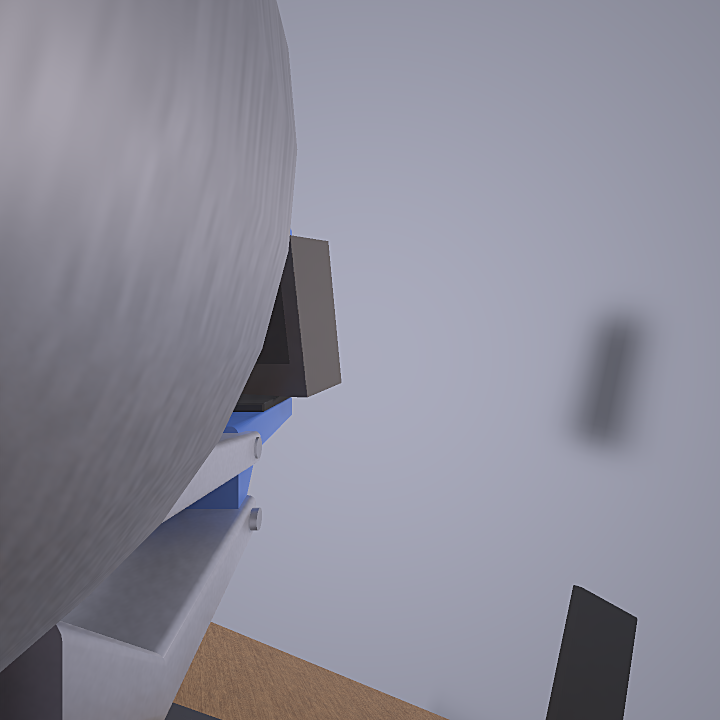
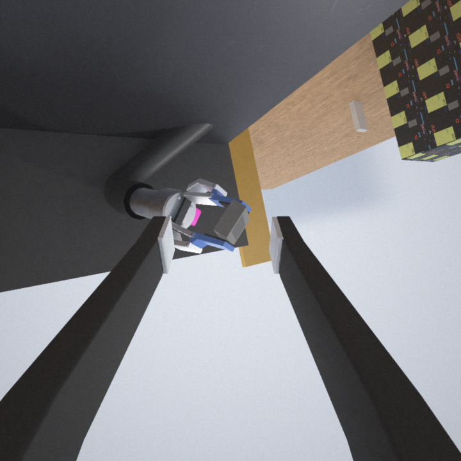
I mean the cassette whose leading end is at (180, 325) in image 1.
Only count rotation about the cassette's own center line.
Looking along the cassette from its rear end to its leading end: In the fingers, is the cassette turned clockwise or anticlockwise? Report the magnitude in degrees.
anticlockwise, 9°
